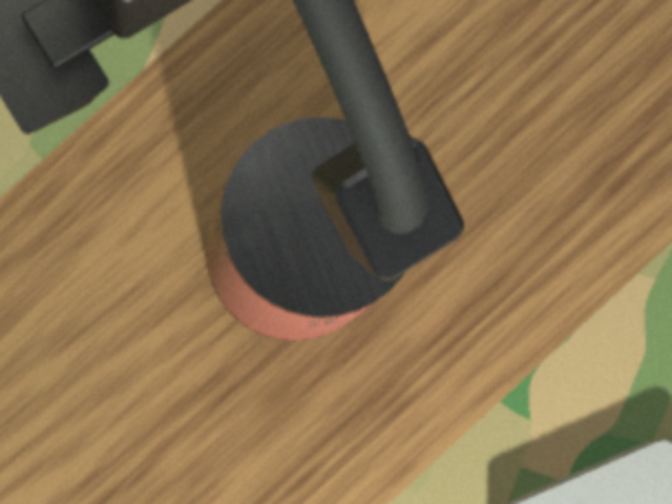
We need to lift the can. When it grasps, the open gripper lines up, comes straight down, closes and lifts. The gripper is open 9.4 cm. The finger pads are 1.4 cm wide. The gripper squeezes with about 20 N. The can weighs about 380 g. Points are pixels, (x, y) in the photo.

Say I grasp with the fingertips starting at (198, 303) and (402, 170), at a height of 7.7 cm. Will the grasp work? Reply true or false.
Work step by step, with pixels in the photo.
Way in: clear.
The fingers overlap it by 3.3 cm from their tips.
Width at the pads: 7.3 cm
Once gripped, the pads press on it head-on.
Weight: about 380 g
Center of mass: (306, 236), 0.1 cm horizontally from the middle of where it's gripped
The pads can hold that.
Answer: true
